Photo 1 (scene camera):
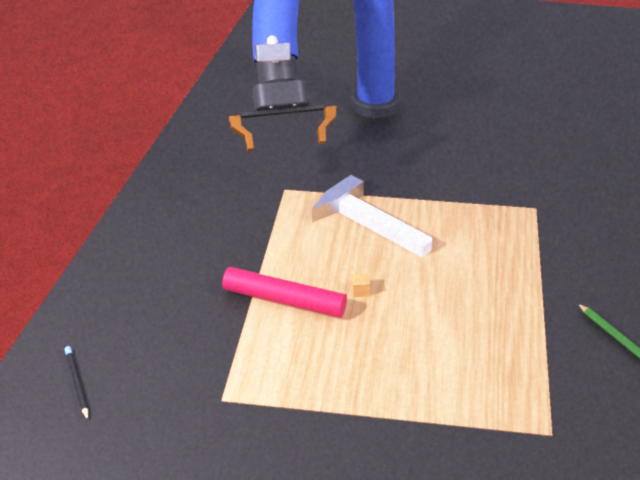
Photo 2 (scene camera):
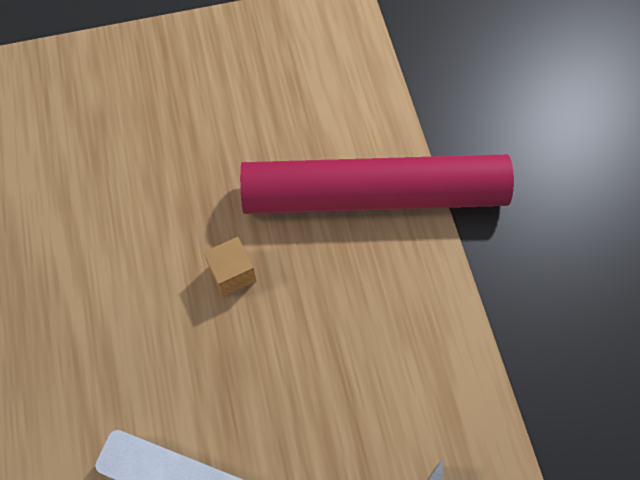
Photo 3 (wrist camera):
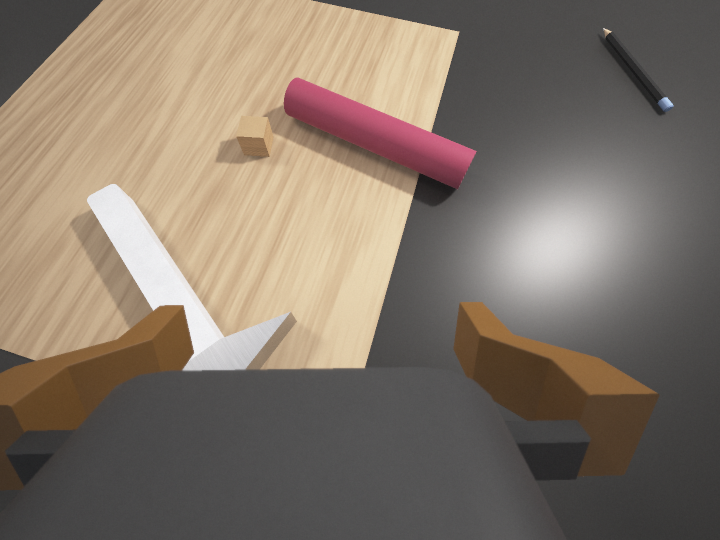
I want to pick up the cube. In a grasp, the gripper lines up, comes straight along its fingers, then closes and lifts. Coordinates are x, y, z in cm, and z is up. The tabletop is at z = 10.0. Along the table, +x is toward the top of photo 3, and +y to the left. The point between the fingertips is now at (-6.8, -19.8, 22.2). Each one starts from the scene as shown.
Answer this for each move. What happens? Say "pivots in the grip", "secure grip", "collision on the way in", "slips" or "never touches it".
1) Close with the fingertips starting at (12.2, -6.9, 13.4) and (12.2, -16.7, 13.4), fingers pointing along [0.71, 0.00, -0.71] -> never touches it
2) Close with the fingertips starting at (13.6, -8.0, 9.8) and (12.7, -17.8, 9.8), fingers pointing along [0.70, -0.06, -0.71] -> collision on the way in
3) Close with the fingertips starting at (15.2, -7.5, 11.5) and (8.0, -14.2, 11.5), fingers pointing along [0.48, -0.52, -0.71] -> slips
